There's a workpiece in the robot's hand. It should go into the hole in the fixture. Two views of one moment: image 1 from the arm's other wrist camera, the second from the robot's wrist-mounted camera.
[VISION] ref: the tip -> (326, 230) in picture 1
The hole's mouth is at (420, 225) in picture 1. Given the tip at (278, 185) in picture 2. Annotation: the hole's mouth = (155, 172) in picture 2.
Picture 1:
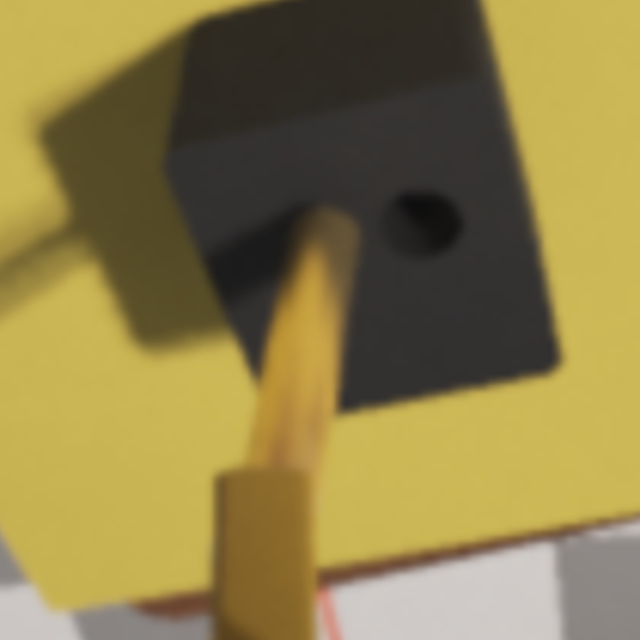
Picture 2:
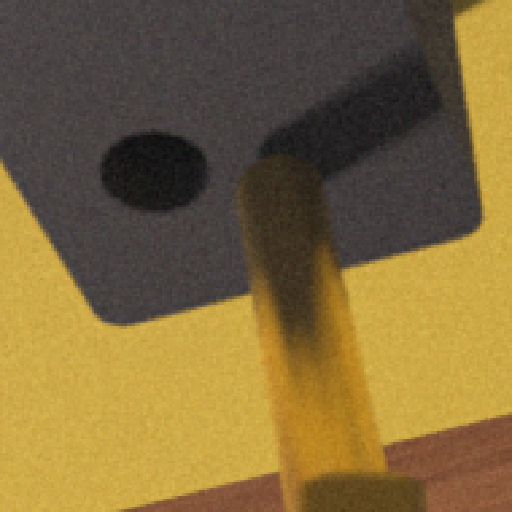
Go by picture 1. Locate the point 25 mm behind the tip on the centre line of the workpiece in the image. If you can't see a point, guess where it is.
(293, 417)
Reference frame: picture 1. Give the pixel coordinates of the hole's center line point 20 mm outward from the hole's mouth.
(429, 358)
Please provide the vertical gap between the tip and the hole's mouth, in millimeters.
1.7 mm
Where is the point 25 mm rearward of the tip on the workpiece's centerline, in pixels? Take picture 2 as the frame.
(323, 419)
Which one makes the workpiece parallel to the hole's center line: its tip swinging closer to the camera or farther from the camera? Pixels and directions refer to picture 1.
farther
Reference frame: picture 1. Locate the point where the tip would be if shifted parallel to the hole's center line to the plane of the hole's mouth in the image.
(326, 220)
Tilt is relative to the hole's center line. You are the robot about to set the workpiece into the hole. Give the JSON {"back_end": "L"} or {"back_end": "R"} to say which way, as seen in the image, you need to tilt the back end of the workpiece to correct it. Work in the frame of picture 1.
{"back_end": "R"}
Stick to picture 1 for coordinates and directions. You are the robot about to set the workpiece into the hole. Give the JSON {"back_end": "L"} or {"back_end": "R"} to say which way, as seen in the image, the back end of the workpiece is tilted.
{"back_end": "L"}
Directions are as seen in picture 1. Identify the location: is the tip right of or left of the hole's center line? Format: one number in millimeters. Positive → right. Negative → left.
-9.5
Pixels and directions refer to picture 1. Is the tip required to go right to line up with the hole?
yes
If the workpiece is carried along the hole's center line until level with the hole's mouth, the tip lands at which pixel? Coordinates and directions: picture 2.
(277, 170)
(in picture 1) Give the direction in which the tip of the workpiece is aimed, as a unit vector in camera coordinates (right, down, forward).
[0.14, -0.62, 0.77]
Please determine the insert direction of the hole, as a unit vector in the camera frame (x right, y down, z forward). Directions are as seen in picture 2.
[-0.07, -0.65, 0.76]
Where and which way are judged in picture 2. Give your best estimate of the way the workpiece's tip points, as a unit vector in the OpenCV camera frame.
[-0.17, -0.59, 0.79]
